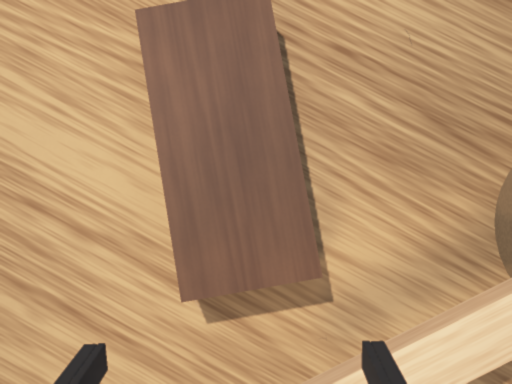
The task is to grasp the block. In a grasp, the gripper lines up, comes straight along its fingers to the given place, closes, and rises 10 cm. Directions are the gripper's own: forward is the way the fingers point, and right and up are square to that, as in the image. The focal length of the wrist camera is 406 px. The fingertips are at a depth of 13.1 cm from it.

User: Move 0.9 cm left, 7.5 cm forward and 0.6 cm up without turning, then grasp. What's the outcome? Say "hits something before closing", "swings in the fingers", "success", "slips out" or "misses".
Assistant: hits something before closing
